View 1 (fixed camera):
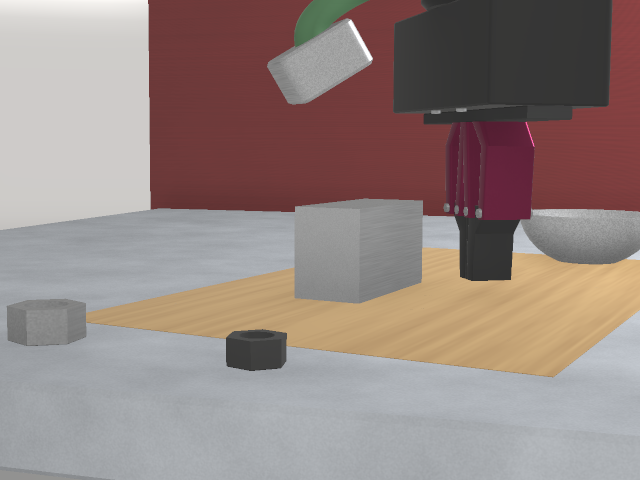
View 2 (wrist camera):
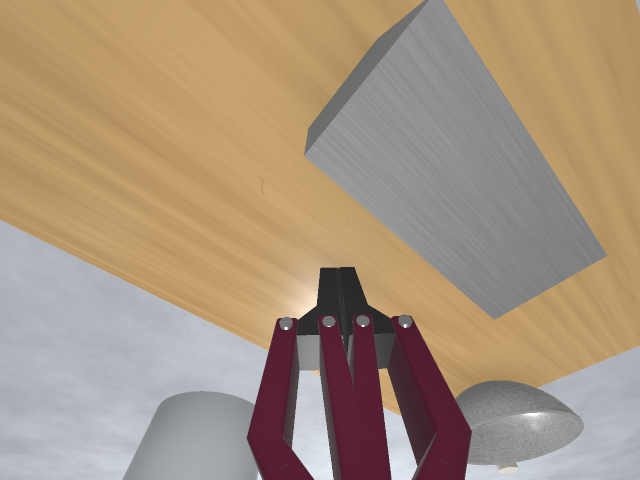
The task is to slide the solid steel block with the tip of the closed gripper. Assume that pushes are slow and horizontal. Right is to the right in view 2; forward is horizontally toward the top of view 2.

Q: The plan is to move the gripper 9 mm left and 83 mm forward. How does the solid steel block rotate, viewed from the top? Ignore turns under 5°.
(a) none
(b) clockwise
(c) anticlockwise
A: b

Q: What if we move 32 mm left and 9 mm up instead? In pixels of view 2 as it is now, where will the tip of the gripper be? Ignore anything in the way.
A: (270, 298)

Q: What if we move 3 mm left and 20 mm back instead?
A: (330, 312)

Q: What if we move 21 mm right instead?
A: (377, 283)

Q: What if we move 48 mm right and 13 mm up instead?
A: (442, 301)

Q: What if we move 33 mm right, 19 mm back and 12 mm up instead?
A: (402, 328)

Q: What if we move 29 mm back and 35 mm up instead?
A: (340, 386)

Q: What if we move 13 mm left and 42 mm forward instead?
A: (309, 206)
